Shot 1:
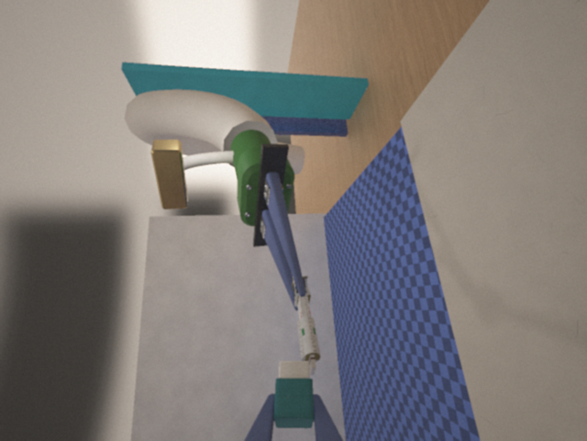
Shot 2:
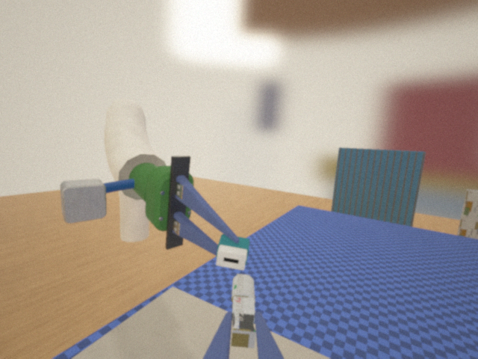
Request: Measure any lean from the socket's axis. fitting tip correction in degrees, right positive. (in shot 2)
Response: 3

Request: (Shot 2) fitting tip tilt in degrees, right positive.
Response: -3

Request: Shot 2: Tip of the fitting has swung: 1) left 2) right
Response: 1

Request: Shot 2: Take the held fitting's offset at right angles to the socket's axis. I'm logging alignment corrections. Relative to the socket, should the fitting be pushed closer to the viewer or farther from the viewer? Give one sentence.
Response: It should be pushed closer to the viewer.

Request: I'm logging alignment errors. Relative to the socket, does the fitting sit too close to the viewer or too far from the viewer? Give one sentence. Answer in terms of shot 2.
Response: It sits too far from the viewer.

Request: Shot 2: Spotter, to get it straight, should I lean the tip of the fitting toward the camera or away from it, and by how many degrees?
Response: Toward the camera, 7°

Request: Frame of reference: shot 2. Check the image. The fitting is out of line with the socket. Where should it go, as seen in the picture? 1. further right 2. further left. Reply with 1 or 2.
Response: 2

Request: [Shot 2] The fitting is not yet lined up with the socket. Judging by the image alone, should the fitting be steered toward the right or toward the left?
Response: Toward the left

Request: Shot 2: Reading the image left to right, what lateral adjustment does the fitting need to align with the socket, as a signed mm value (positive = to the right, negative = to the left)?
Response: -12.2 mm
